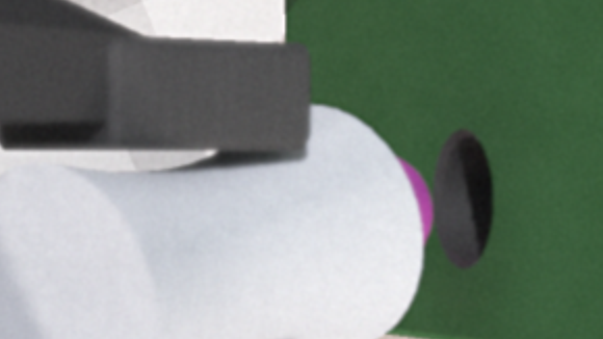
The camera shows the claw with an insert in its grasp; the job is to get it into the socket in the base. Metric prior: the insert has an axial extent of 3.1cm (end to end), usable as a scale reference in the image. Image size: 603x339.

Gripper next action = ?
Tilt the insert's rear end 9.9 degrees up in the image and 30.0 degrees farther from the camera, pivoting on its tip. Move the insert 4 mm closer to the camera. Then guide it straight in.
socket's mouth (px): (462, 198)
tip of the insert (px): (390, 206)
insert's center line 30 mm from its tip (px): (70, 302)
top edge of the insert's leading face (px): (384, 157)
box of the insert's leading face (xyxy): [350, 157, 432, 255]
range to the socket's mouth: 10.9 cm
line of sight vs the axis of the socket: 64.5 degrees
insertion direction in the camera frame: [0.97, 0.00, 0.25]
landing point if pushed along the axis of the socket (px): (434, 206)
